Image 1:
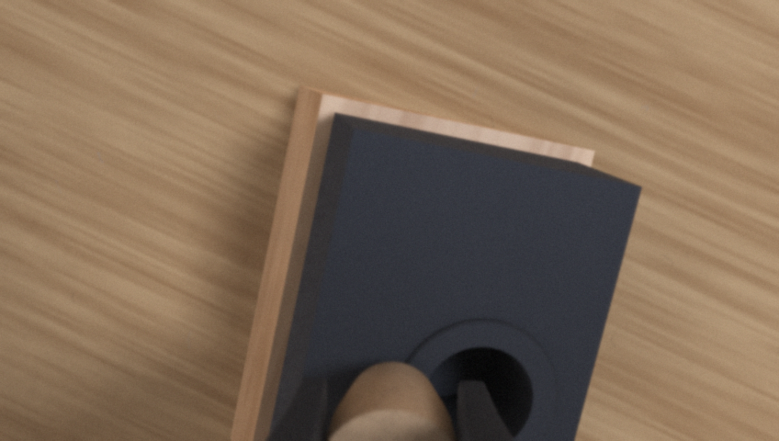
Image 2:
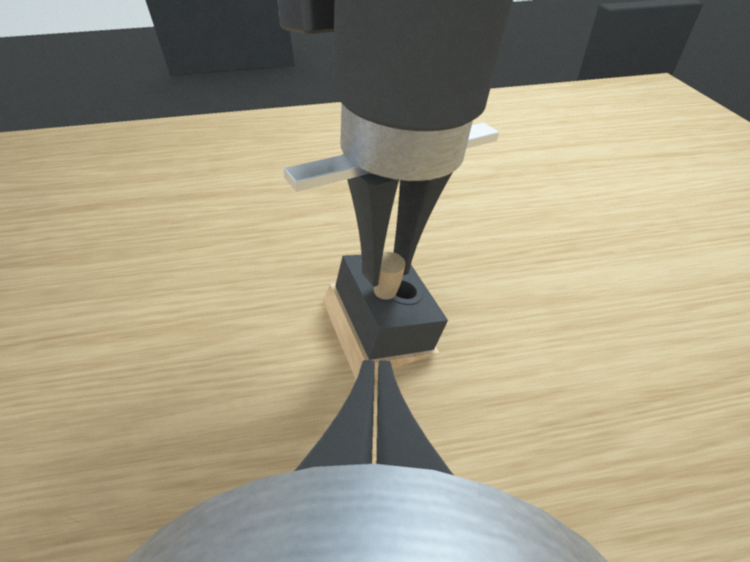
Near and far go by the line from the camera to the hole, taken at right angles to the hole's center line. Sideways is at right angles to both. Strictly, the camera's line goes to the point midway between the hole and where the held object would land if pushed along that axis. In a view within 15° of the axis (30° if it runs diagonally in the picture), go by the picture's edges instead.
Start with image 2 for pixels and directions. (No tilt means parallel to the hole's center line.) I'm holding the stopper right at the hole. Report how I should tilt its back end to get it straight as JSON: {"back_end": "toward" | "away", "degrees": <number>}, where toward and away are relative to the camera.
{"back_end": "away", "degrees": 7}
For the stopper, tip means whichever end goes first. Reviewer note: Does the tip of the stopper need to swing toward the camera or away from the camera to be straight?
The tip needs to swing 7° toward the camera.
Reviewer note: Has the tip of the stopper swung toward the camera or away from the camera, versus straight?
The tip has swung 7° away from the camera.
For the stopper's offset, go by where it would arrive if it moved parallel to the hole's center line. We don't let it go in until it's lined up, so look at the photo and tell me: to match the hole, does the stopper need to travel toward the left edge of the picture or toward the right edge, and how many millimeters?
Toward the right edge, 11.0 mm
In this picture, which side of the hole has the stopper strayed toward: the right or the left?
It has strayed toward the left.
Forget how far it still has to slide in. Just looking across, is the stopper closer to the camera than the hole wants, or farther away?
closer
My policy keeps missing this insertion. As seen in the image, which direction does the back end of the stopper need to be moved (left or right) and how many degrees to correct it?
Right, 7 degrees
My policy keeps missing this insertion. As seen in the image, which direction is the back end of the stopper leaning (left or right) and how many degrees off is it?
Left, 7 degrees
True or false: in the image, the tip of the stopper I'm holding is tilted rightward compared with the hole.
True
